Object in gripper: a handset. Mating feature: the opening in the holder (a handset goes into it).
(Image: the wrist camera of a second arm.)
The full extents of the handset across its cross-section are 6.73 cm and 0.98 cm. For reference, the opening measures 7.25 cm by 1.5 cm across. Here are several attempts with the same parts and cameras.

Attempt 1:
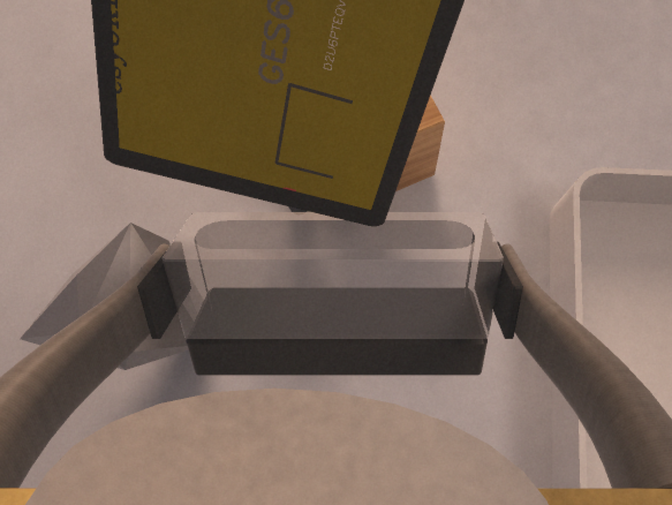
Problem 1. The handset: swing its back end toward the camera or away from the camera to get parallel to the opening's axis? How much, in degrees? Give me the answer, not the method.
8° away
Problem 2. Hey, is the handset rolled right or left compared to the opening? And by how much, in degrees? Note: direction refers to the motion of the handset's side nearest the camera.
0°

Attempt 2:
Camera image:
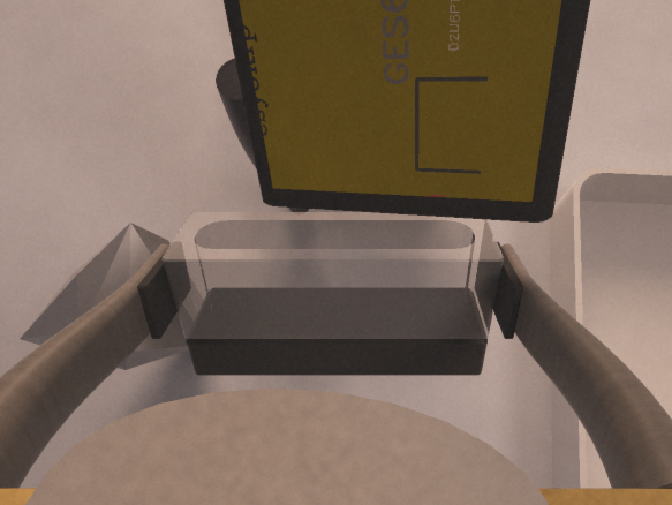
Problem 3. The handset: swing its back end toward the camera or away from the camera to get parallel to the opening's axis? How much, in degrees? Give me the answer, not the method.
1° toward
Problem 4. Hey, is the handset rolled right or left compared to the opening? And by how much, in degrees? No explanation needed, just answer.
14° left
